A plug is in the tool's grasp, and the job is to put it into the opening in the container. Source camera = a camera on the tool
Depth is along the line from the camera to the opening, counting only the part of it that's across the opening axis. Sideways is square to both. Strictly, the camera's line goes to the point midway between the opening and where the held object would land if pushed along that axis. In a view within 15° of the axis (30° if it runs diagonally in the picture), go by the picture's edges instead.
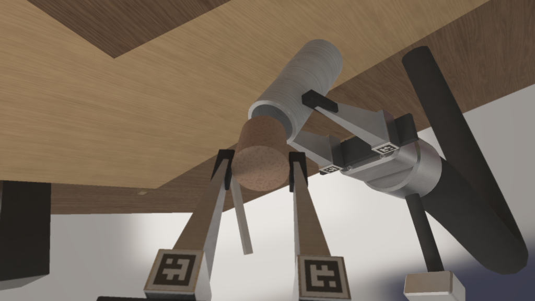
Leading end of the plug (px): (263, 135)
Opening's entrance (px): (271, 124)
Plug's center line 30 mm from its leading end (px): (260, 163)
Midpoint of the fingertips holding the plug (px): (261, 155)
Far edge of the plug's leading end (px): (253, 150)
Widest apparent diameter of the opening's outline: 46 px
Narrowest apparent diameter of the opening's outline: 32 px
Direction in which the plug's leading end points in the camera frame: [0.04, -0.59, 0.81]
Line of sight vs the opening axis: 46°
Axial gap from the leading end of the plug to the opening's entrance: 15.0 mm
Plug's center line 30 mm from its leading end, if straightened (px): (240, 164)
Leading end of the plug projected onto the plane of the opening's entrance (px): (273, 122)
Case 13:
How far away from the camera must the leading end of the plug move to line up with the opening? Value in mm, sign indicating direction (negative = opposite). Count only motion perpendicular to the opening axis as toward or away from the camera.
2.9
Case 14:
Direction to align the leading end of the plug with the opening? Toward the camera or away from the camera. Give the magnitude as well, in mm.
Away, 2.9 mm
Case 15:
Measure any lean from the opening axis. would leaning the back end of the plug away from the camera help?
yes
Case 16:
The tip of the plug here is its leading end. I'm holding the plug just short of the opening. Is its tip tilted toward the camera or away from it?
Away from the camera.
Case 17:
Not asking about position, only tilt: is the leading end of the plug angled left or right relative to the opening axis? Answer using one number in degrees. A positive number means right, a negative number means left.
-17
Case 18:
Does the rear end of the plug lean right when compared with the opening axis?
Yes
